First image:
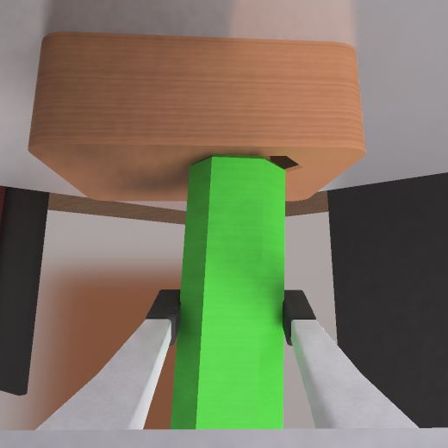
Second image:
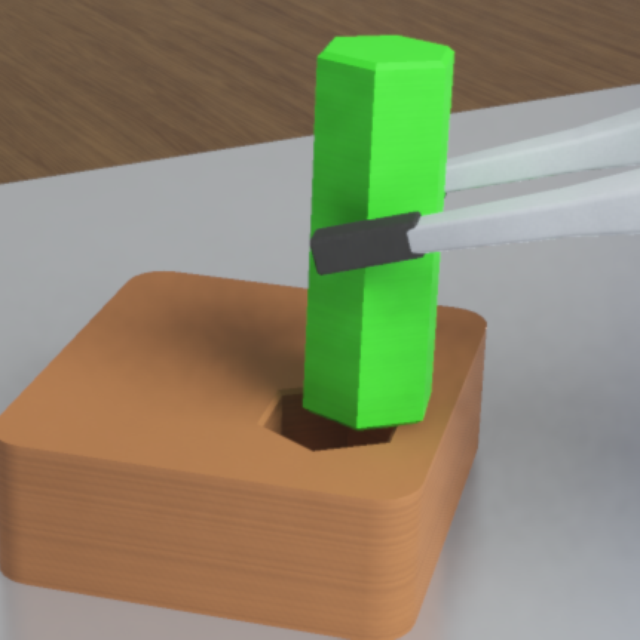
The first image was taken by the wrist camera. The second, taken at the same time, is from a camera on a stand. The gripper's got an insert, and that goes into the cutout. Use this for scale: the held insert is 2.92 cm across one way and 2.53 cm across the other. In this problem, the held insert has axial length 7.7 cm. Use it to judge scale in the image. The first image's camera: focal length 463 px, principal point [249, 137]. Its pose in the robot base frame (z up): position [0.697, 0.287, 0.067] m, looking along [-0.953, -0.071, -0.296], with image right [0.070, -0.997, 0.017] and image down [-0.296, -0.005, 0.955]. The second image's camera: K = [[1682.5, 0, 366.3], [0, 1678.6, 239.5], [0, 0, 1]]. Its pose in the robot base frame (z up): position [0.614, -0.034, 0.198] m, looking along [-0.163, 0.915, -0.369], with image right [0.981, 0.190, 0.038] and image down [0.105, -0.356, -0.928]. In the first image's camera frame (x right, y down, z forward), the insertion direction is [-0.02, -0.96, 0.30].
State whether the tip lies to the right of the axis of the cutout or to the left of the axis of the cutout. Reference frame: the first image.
Left
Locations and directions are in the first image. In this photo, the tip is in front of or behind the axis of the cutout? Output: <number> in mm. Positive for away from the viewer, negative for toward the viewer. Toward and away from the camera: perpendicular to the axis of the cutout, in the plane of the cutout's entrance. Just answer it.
-6.8
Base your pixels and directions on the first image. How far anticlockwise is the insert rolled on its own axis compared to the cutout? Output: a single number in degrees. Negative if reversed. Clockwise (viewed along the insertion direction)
4
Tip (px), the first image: [237, 164]
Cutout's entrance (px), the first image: [253, 167]
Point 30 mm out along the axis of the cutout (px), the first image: [255, 264]
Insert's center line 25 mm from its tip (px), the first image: [234, 248]
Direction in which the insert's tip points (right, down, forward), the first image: [0.03, -0.95, 0.30]
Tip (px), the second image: [367, 404]
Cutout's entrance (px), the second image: [332, 415]
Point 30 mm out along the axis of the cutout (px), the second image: [337, 284]
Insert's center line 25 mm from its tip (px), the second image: [373, 295]
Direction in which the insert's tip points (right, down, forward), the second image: [-0.05, 0.94, 0.32]
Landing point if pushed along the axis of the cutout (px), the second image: [367, 408]
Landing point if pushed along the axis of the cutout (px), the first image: [237, 162]
